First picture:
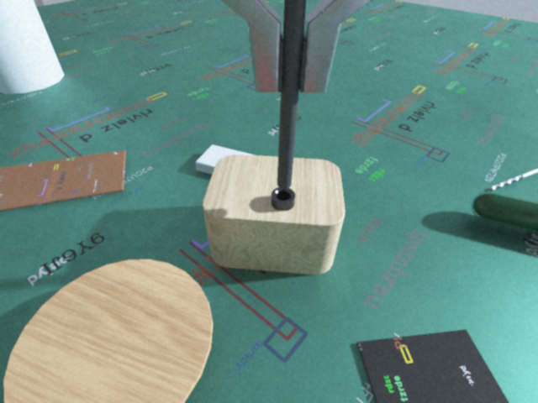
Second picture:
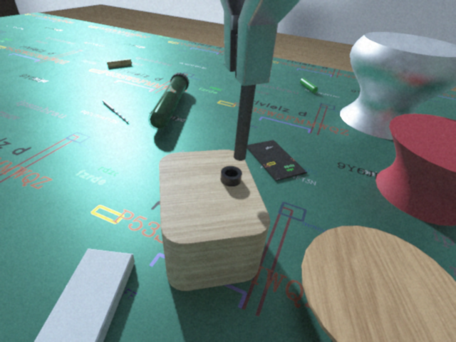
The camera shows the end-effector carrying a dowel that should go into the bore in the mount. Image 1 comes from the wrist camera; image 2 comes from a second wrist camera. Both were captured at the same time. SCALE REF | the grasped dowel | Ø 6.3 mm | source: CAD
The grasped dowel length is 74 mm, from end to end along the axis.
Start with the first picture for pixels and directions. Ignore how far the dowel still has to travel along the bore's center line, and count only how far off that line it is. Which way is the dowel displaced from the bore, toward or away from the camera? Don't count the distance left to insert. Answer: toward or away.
toward
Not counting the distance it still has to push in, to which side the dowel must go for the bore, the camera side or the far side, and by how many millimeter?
To the far side, 3.5 mm.
